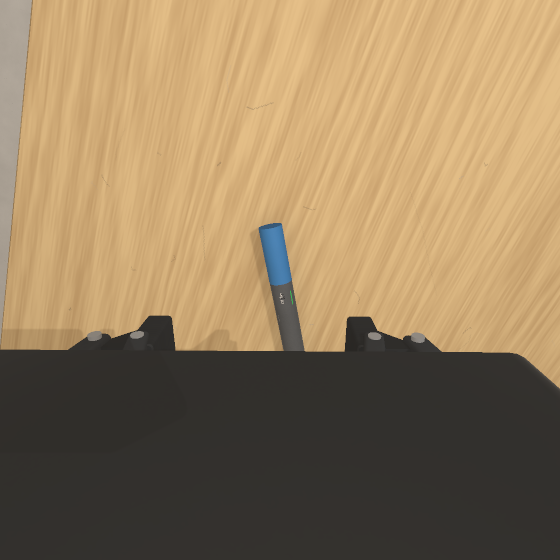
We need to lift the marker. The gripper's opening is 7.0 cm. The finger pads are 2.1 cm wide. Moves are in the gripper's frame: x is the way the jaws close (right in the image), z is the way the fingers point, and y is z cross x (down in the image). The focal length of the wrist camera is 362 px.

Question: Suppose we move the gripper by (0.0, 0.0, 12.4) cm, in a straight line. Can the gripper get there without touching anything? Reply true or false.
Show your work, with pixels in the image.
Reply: Path of the gripper's tip: (259, 341) to (270, 256)
Height above the table: 11.9 cm to -0.5 cm
After 11.9 cm, a finger hits the table at (333, 244).
Answer: false

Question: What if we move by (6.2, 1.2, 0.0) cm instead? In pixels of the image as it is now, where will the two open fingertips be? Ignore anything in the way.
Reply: (324, 366) and (491, 367)

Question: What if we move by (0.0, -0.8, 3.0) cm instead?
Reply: (190, 296) and (336, 297)
